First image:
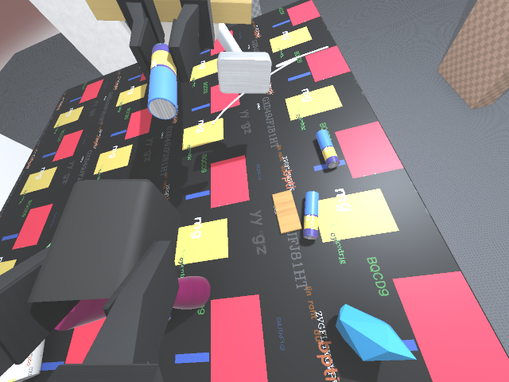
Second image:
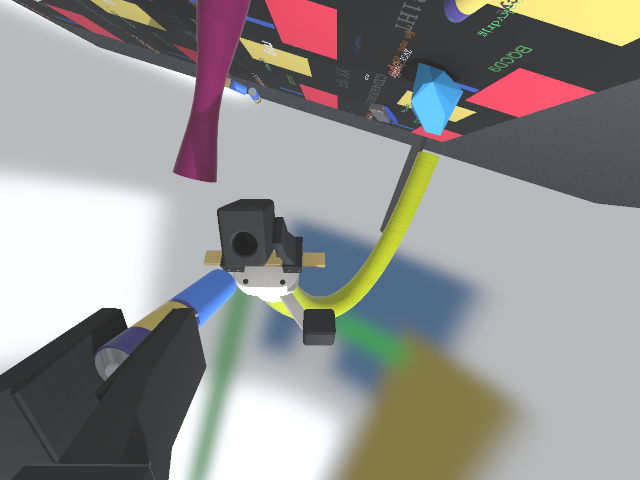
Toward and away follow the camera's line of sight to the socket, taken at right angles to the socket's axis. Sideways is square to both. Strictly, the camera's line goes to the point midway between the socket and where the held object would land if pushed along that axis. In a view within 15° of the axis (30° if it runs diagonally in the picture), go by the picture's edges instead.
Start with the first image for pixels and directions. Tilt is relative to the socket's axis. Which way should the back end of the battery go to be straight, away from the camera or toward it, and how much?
Toward the camera, 5 degrees.

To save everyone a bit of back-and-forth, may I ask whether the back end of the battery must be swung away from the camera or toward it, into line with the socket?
Toward

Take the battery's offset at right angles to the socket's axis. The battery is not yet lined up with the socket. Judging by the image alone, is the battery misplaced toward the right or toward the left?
Toward the right

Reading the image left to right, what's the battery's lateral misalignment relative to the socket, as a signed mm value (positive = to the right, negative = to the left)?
+2.5 mm

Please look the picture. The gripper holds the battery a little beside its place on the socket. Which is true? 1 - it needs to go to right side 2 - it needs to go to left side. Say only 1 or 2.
2

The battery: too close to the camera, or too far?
Too close

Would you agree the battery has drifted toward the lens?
Yes

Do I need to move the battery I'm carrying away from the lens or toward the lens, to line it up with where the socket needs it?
I need to move it away from the lens.

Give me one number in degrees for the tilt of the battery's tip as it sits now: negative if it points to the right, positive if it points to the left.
-6°

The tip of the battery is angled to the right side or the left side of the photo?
It is angled to the right side.
